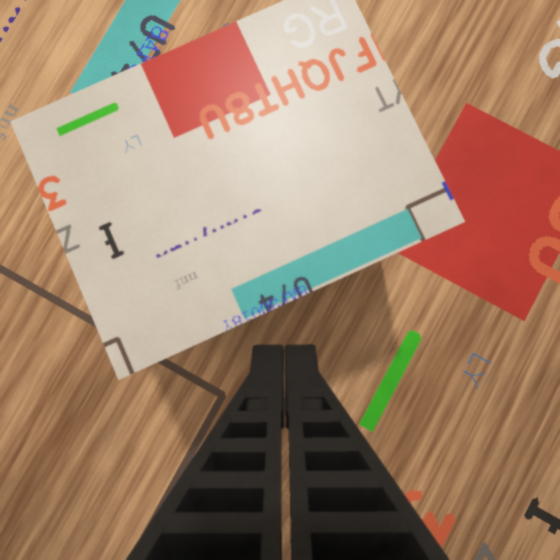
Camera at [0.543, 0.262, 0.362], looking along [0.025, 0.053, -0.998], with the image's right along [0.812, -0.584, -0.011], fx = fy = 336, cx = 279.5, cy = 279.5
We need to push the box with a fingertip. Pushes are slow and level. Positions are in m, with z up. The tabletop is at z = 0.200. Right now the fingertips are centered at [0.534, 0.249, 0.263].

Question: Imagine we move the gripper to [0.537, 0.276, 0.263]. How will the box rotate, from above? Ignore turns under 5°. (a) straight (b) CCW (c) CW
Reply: c

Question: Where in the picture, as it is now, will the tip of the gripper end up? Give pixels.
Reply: [237, 272]

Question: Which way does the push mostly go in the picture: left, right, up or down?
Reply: up

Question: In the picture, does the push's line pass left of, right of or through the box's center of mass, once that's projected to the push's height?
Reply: Left of it

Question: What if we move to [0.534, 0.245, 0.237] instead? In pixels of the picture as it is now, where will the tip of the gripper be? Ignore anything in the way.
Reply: [290, 351]
